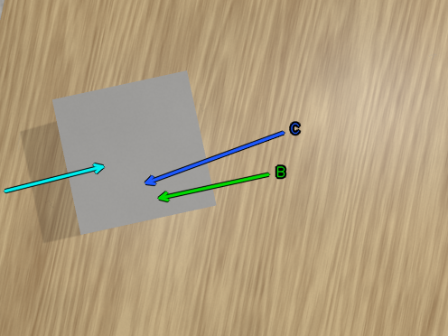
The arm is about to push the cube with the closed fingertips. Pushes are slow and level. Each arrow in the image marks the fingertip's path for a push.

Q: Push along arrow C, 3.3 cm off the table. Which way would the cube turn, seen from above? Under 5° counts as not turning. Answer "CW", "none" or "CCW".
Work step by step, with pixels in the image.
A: The push goes from (283, 132) to (146, 182).
In the image, it goes mostly left.
The center of mass is at (137, 155).
The push's line passes below the center of mass.
Pushing left, below the center of mass, turns it clockwise.
Answer: CW
